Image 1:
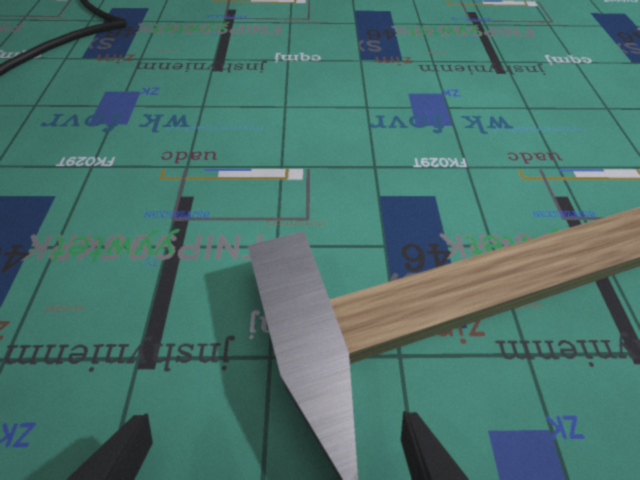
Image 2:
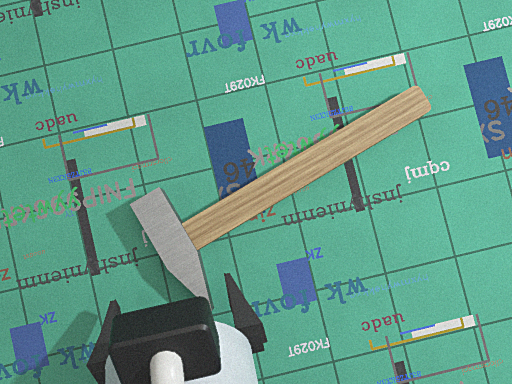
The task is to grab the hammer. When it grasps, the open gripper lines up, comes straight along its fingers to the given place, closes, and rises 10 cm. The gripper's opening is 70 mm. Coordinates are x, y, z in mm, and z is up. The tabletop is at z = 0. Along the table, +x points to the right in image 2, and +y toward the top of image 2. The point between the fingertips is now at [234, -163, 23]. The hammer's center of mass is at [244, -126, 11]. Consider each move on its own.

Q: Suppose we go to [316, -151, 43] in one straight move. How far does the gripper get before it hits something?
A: All the way

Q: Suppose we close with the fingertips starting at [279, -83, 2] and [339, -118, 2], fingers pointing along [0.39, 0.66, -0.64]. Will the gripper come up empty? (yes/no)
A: yes

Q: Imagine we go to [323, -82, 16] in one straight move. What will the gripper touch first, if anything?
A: The hammer

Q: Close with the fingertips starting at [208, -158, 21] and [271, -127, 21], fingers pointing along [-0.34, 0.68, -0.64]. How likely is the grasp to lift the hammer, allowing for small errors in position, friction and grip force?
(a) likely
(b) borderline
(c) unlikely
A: a

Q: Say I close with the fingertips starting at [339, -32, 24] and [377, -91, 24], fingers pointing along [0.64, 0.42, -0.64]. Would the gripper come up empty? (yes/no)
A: yes

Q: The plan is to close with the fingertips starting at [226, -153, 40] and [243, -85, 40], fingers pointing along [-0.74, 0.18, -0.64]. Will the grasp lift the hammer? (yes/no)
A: no

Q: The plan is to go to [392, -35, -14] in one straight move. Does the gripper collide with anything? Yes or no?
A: Yes

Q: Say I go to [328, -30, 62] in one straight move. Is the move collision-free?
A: Yes

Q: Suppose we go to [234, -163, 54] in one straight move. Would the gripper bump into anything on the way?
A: No

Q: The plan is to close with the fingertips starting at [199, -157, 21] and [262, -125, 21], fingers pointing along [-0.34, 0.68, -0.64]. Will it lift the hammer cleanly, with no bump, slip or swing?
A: Yes.
